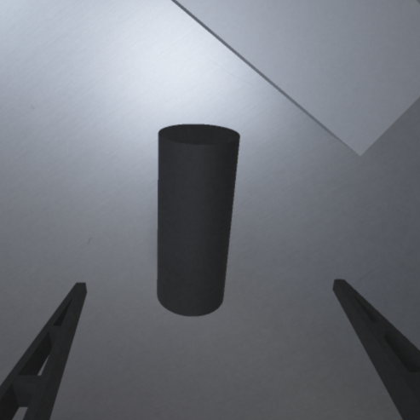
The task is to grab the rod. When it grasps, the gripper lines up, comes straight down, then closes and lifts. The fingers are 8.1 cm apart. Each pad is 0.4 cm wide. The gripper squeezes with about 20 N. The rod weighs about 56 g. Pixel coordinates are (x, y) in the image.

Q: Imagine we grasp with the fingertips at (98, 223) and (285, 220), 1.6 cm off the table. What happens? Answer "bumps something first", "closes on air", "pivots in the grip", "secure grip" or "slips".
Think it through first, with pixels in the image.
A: Way in: clear.
The fingers overlap it by 1.6 cm from their tips.
Width at the pads: 3.1 cm
Once gripped, the pads press on it about 5° from head-on.
Weight: about 56 g
Center of mass: (194, 221), 0.0 cm horizontally from the middle of where it's gripped
The pads can hold that.
Answer: secure grip
